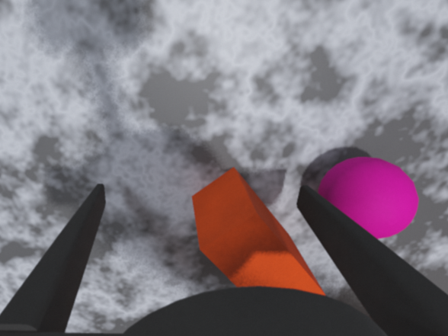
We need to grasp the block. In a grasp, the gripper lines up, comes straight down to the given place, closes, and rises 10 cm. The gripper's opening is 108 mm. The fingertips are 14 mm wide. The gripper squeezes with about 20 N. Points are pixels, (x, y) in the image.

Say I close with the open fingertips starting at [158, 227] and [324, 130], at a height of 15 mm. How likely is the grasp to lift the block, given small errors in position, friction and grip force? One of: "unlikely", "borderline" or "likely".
likely
